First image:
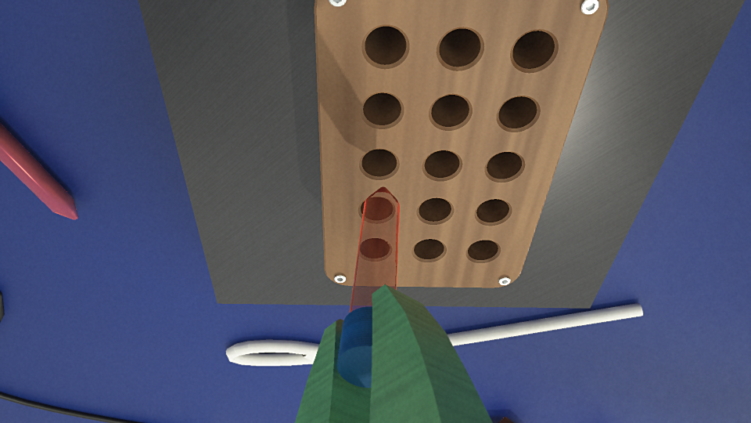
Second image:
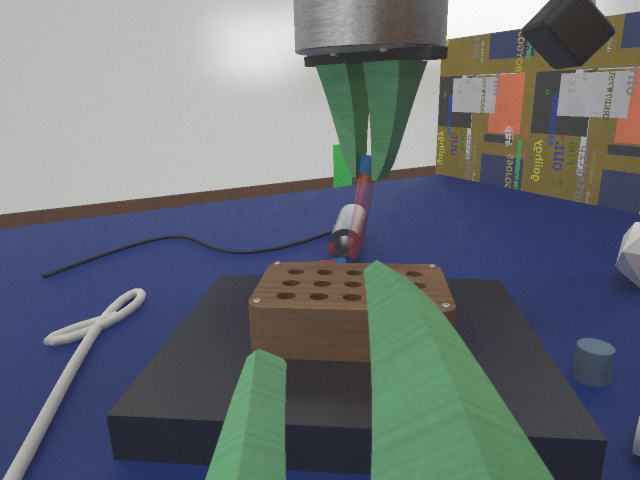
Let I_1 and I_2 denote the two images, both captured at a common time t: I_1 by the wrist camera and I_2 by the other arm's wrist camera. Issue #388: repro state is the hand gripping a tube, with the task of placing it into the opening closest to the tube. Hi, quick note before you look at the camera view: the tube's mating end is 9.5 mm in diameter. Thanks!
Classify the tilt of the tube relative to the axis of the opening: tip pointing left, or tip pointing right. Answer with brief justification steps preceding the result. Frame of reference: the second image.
Tip at (352, 257)
50 mm back along its center line: (367, 177)
If it were straight, that would be at (352, 176)
The difference has a component of 14.9 px right
At about 1.71 px/mm, that's 14.9 / 1.71 = 8.7 mm
Its back end leans asin(8.7 / 50) = 10° that way, so its tip points left
So: left

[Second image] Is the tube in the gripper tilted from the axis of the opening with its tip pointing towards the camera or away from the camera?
towards

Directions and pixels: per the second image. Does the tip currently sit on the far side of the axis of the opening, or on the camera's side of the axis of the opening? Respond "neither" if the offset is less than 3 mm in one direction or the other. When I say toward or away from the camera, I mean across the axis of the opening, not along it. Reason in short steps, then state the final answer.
The second image: tip at (352, 257), opening at (354, 272)
The first image: tip at (383, 190), opening at (379, 164)
Let g be the gap along the axis, d the offset away from the second image's camera, and s the offset to the right in the second image
s ≈ -1.2 mm
In the second image it looks 8.8 mm out along the axis: 0.93 g + 0.36 d = 8.8
In the first image it looks 0.9 mm across the axis (right is positive): -1.0 d + 0.03 s = 0.9
Solving: g = 9.8 mm, d = -0.9 mm
So: neither

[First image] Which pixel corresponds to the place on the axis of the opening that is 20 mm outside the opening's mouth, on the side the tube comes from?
(380, 212)

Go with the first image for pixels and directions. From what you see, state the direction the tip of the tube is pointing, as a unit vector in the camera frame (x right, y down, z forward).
[0.06, -0.55, 0.83]

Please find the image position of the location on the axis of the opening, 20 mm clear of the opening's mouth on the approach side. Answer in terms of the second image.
(354, 241)

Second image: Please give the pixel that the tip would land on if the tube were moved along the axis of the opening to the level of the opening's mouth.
(352, 272)

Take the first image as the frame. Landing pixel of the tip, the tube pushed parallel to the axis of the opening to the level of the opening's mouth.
(382, 167)

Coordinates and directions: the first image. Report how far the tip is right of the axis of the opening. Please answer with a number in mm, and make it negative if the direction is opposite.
0.9

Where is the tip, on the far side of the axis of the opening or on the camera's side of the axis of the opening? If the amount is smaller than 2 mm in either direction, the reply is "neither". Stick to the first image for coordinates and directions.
neither

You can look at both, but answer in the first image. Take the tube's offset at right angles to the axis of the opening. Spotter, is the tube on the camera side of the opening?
No
